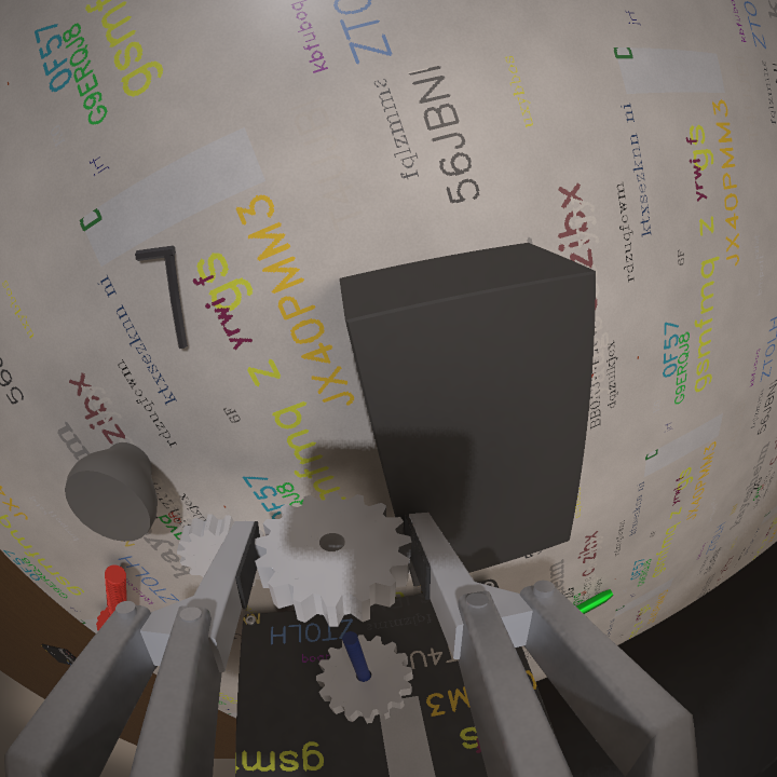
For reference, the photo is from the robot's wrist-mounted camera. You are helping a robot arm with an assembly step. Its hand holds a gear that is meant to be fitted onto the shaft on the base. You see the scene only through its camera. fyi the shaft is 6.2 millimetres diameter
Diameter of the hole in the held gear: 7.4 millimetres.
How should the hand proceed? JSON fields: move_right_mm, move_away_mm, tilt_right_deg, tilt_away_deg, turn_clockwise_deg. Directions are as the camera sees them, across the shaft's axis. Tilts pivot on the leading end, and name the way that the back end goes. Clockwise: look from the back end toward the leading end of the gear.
{"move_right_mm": -2.7, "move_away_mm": 0.5, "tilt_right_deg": -7, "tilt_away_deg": -2, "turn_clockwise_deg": 0}
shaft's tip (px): (350, 638)
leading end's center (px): (334, 563)
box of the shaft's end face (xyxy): [342, 631, 357, 645]
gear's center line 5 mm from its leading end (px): (333, 553)
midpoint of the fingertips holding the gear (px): (332, 533)
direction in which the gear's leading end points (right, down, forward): [-0.02, 0.90, 0.43]
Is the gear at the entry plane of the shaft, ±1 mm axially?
no
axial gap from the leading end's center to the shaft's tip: 50.1 mm
